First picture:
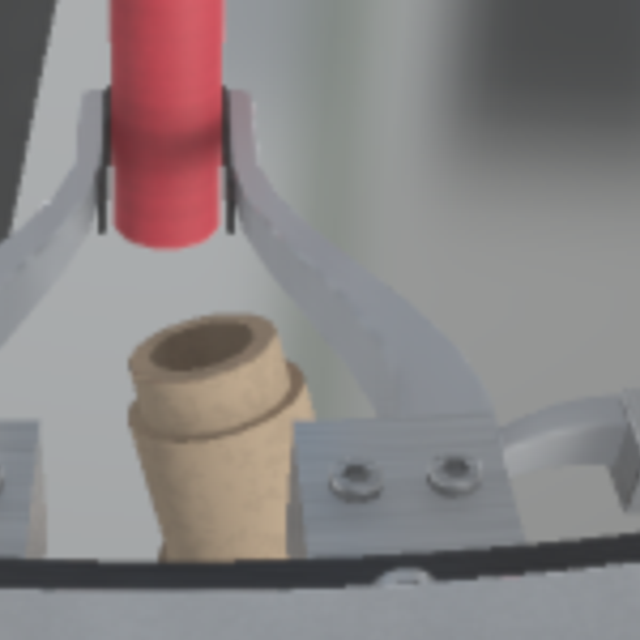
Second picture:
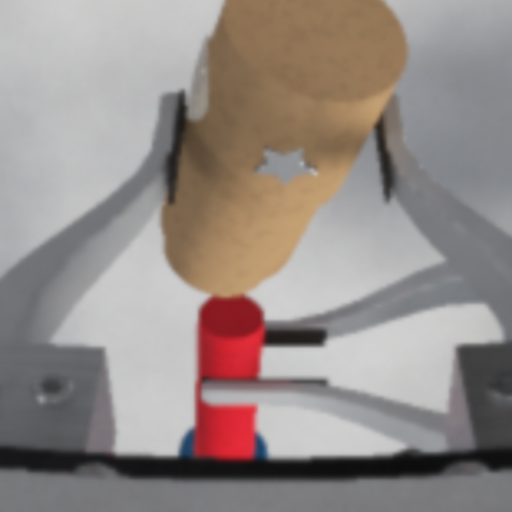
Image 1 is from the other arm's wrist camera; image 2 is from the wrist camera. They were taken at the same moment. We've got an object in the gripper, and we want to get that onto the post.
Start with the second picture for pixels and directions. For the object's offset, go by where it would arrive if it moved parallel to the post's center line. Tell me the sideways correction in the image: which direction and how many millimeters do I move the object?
Right, 3.3 mm
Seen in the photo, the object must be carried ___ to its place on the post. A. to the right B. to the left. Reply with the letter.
A
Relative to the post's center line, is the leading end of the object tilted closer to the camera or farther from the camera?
Farther
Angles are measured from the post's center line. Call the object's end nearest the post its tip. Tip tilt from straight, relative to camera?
14° away from the camera.
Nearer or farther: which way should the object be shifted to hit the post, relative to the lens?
Farther
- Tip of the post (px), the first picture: (166, 220)
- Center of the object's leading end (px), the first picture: (201, 345)
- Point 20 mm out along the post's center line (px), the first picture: (166, 343)
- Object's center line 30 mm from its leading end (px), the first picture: (249, 520)
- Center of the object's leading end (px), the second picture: (217, 249)
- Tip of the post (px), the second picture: (231, 315)
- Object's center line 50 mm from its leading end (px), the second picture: (293, 81)
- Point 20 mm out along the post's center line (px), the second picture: (235, 245)
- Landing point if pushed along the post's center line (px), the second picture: (214, 331)
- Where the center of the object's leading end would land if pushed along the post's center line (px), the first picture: (203, 207)
